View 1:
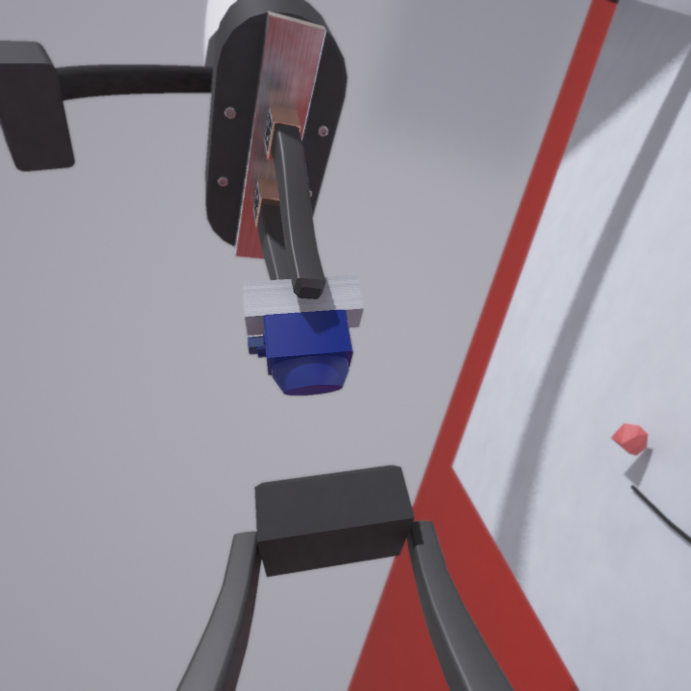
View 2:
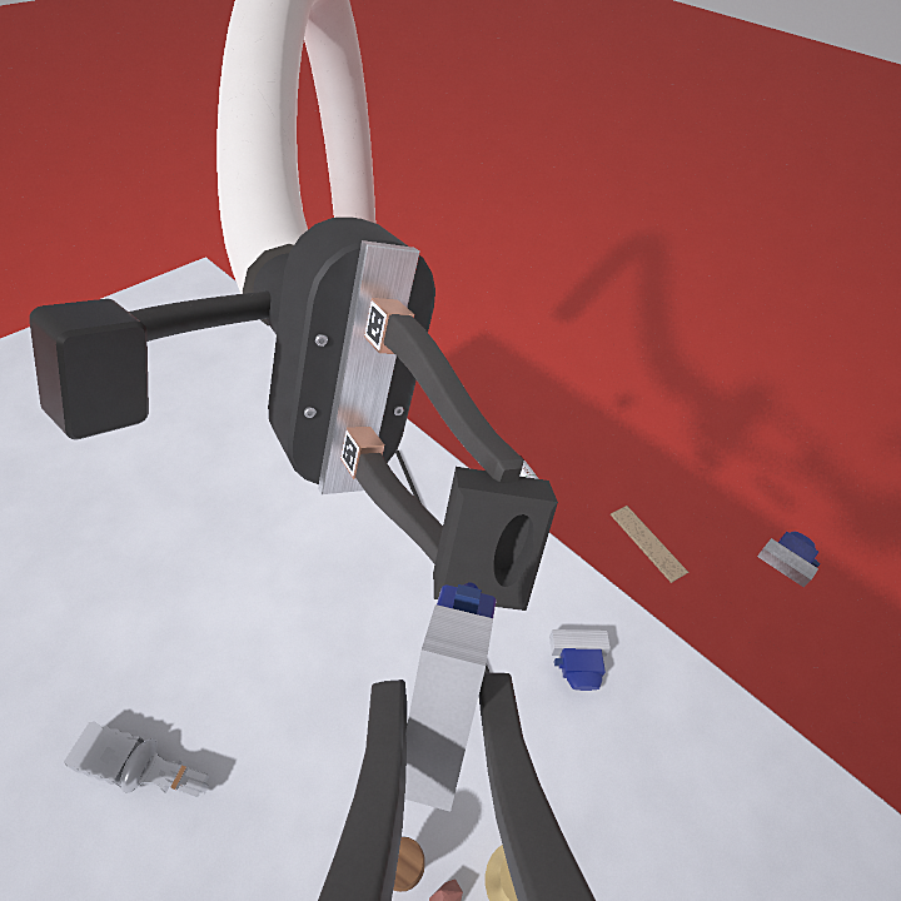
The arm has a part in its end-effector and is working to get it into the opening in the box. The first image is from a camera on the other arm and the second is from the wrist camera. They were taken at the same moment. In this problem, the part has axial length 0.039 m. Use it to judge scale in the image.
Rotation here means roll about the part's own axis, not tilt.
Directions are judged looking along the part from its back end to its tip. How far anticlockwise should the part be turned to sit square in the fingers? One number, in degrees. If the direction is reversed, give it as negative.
13

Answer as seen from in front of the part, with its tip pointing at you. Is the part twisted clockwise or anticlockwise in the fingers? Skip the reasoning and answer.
anticlockwise

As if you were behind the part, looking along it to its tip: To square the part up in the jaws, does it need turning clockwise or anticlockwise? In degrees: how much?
13 deg anticlockwise

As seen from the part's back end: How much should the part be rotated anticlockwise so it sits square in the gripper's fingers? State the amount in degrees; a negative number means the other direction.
13
